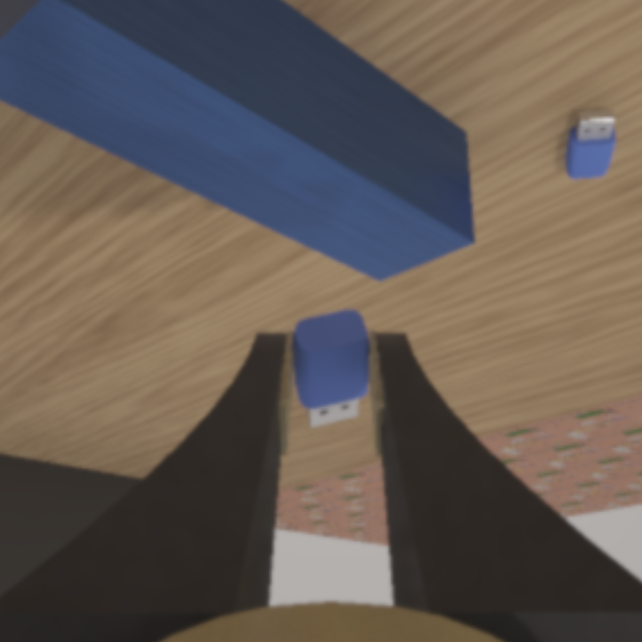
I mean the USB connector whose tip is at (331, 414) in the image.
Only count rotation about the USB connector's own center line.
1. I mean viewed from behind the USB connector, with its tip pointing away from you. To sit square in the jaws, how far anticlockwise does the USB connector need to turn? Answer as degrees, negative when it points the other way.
-15
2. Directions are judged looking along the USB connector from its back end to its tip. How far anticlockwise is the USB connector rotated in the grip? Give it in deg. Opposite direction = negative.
+15
